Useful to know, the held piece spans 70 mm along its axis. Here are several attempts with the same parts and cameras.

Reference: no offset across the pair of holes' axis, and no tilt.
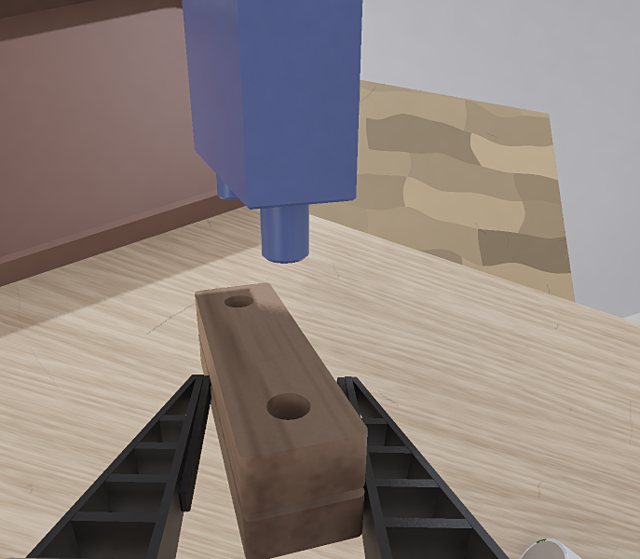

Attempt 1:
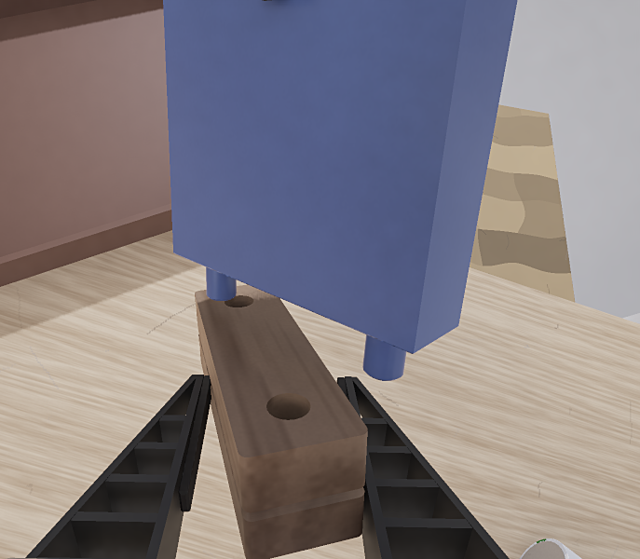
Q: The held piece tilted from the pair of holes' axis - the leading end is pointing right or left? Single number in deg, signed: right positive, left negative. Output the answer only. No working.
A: -3.5

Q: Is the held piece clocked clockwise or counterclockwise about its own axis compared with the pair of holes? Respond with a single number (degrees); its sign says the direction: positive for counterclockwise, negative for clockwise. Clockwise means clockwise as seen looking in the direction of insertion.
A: 29.9

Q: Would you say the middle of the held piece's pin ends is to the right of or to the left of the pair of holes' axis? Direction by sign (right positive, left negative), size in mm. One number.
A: 7

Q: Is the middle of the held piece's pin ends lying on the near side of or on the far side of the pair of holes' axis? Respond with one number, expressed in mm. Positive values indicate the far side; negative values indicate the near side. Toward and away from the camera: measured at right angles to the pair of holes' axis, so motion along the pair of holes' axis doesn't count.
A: 0

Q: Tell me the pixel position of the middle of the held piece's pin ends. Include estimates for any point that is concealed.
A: (290, 328)

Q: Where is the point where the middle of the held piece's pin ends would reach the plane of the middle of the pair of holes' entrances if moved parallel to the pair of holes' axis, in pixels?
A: (290, 343)

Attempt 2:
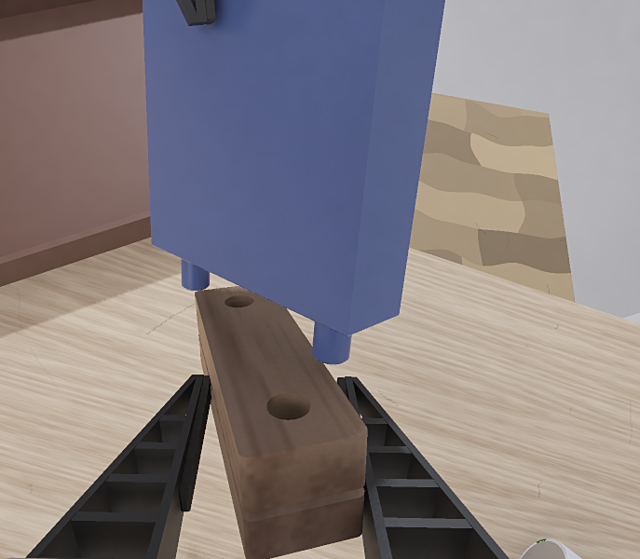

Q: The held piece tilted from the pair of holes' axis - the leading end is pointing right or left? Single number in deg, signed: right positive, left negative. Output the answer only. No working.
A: -4.5

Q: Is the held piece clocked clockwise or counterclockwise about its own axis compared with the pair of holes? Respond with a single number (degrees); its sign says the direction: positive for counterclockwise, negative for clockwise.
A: 27.8

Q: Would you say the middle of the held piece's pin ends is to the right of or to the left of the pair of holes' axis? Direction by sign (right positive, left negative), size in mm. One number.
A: -1

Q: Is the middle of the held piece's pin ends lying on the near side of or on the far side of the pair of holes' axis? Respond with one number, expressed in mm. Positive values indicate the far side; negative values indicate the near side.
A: 7

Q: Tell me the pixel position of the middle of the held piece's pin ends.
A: (253, 316)

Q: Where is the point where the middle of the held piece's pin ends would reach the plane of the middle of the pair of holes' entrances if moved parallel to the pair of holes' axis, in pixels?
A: (253, 328)

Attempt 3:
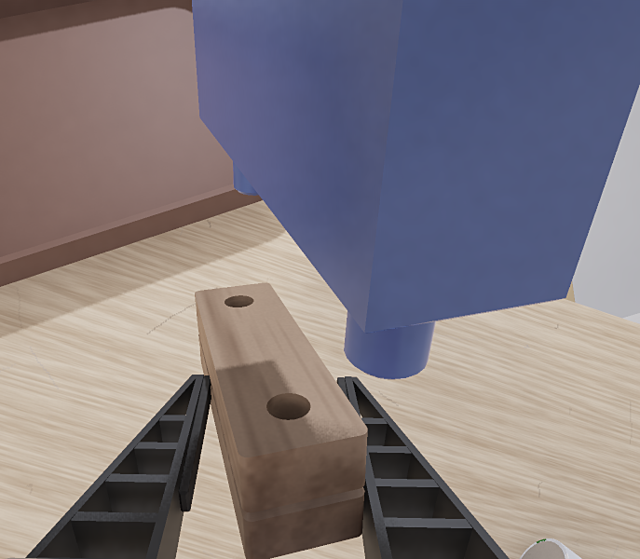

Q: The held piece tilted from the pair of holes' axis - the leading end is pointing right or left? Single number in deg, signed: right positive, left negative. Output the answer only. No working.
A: -1.7

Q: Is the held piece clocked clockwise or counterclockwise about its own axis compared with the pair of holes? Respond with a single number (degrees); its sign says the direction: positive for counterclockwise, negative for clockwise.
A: 1.7

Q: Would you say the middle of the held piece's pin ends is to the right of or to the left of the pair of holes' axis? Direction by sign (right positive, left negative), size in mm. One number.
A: 7

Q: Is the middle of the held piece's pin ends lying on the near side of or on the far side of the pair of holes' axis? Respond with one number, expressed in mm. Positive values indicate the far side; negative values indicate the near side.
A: -34

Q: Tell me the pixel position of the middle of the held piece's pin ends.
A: (300, 247)

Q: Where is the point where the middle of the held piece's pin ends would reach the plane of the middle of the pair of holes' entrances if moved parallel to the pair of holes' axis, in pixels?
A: (301, 449)

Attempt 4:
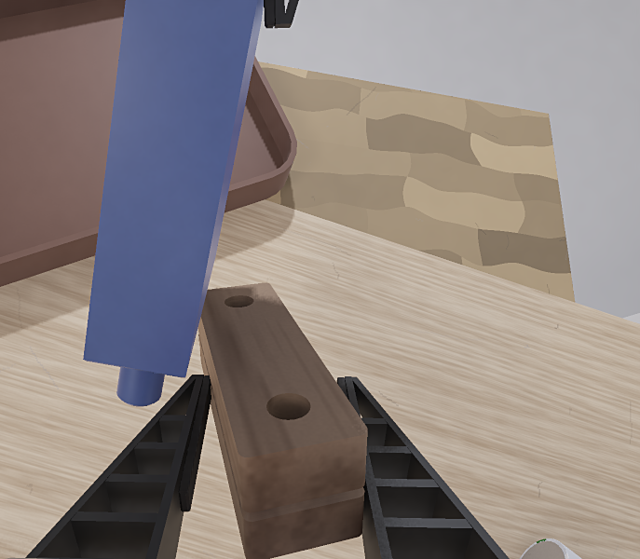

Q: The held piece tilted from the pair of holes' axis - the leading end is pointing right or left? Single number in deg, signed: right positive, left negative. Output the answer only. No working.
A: -14.7

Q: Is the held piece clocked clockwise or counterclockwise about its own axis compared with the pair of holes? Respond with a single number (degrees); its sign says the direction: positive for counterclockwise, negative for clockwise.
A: -12.1

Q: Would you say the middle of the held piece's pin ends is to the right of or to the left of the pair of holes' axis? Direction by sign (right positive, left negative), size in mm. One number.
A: -21

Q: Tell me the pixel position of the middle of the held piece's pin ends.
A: (162, 336)

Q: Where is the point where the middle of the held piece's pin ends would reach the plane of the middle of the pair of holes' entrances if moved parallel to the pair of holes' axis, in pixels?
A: (163, 348)

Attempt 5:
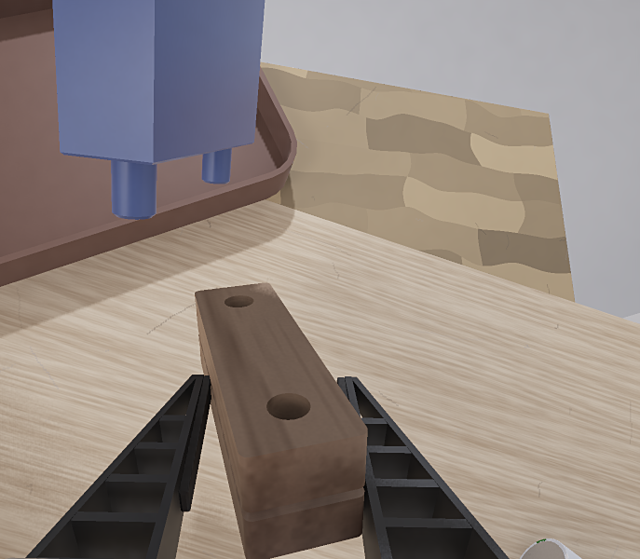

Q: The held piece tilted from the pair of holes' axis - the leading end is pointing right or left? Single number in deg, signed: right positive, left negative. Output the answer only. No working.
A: -7.0

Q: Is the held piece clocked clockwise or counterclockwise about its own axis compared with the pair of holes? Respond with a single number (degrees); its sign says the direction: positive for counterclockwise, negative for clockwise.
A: -25.2

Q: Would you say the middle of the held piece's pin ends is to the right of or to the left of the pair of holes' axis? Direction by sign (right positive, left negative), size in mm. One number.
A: -14

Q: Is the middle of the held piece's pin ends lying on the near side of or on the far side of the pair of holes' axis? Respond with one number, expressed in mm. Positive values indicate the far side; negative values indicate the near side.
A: 12

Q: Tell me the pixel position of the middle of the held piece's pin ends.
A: (183, 195)

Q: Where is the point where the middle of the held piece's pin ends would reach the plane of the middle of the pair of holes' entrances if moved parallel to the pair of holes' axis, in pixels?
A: (195, 323)

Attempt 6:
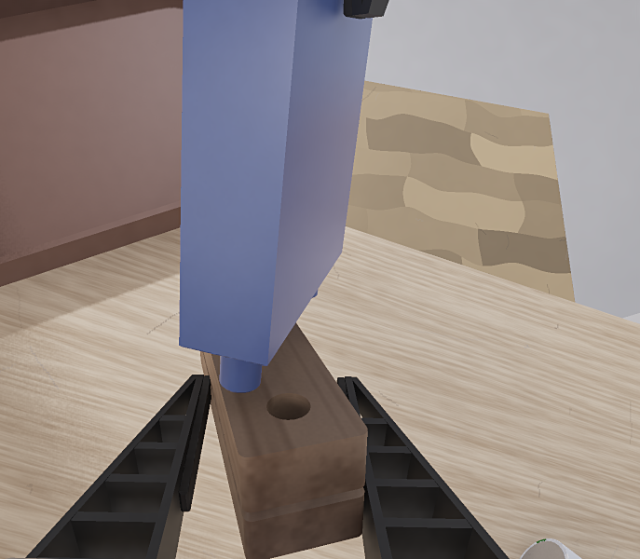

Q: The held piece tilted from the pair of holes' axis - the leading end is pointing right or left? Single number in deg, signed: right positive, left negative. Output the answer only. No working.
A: -6.1

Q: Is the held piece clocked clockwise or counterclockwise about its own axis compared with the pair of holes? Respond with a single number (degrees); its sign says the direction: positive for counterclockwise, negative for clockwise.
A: -31.7

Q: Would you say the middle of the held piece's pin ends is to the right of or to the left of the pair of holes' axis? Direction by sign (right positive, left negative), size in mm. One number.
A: 4

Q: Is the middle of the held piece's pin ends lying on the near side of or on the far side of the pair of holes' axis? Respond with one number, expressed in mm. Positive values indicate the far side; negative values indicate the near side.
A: 2

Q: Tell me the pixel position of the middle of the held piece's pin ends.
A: (277, 330)

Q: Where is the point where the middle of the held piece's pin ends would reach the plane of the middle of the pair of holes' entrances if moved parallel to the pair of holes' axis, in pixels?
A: (278, 337)

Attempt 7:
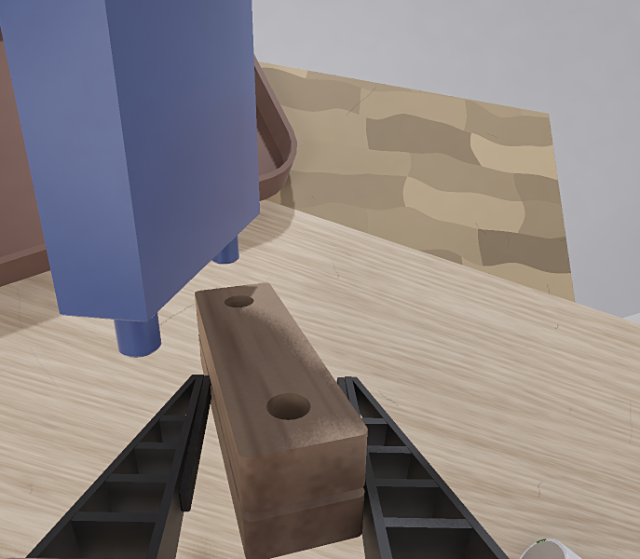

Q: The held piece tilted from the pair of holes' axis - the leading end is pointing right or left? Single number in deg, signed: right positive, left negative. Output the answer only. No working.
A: 0.0

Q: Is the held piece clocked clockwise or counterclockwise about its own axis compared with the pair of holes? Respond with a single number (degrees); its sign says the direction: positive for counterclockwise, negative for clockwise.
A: -27.4

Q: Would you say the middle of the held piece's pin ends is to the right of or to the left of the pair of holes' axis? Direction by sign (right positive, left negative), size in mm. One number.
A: -14

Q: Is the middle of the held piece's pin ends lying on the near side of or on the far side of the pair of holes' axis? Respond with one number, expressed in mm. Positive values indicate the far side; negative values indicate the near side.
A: 5

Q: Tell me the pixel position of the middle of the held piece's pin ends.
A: (191, 295)

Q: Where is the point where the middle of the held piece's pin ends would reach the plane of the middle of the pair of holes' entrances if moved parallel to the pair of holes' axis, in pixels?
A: (195, 337)
